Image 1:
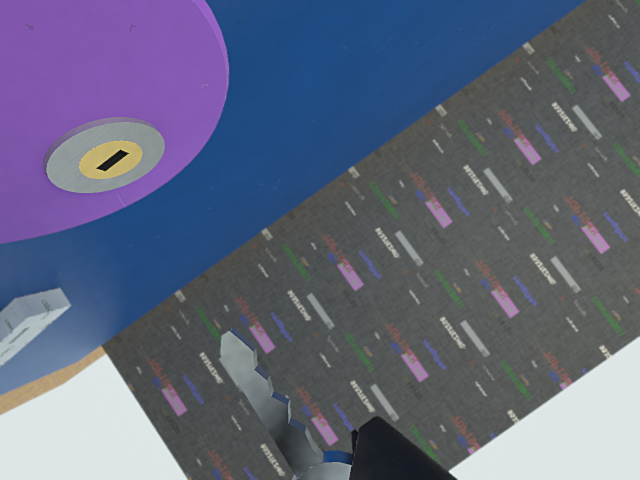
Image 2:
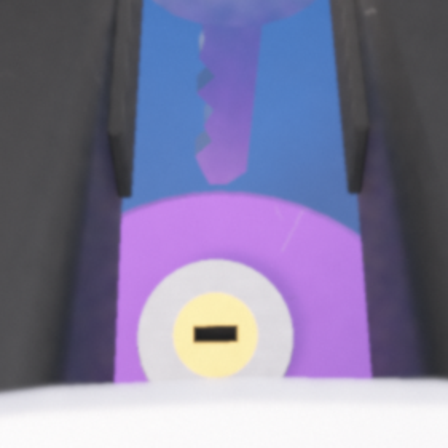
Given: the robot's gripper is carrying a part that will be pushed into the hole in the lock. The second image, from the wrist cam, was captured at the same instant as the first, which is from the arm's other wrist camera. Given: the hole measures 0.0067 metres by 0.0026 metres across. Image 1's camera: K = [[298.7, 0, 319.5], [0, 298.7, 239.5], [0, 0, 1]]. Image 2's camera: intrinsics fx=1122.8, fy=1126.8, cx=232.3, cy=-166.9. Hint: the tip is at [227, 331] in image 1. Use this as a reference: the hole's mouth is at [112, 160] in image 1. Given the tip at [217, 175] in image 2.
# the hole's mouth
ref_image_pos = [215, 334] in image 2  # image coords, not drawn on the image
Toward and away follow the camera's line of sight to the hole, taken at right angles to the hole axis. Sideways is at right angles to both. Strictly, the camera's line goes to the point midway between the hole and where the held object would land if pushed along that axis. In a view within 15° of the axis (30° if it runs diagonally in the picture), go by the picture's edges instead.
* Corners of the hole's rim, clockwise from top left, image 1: [95, 168], [120, 149], [129, 153], [105, 171]
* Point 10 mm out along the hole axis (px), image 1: [138, 198]
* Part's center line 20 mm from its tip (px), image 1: [279, 415]
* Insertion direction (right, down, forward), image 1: [-0.58, -0.81, 0.05]
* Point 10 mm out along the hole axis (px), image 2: [215, 303]
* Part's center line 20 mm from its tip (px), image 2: [225, 77]
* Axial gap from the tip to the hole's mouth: 44.1 mm
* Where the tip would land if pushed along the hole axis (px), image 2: [216, 334]
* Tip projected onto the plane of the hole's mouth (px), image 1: [111, 160]
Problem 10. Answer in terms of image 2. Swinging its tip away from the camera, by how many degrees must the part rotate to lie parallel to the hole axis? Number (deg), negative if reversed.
0
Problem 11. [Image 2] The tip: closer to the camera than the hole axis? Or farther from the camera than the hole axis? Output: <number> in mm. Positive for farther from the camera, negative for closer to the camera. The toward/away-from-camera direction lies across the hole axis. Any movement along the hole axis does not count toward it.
-0.1
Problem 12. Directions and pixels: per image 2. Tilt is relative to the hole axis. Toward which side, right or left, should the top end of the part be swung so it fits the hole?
left
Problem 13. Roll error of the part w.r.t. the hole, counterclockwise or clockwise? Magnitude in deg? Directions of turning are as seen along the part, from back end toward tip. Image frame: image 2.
1° clockwise
